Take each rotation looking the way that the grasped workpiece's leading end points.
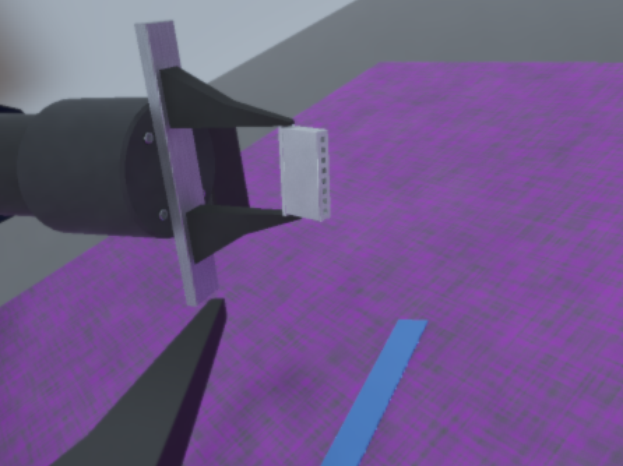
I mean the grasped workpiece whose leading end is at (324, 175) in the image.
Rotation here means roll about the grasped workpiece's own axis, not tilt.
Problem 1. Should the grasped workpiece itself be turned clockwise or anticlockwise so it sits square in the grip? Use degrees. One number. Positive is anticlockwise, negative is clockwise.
-5
